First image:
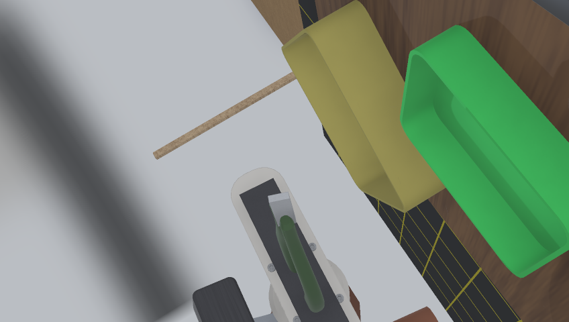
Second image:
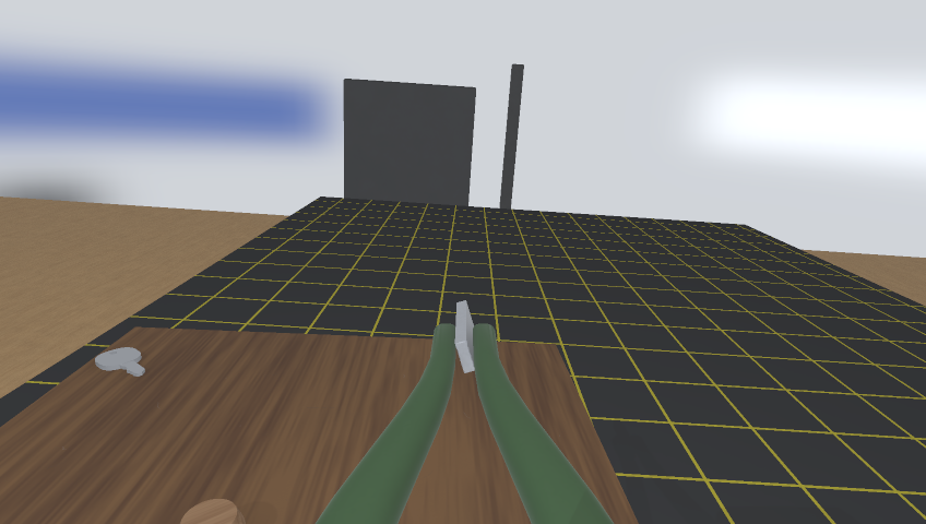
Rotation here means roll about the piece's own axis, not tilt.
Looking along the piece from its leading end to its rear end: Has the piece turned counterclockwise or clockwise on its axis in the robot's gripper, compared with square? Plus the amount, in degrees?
Clockwise, 16 degrees
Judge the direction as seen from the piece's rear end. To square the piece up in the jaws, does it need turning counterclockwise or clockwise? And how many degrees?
Clockwise, 16 degrees
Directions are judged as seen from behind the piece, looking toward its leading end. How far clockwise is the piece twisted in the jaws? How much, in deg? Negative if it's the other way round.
-16
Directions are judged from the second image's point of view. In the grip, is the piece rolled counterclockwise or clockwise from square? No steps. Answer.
Counterclockwise
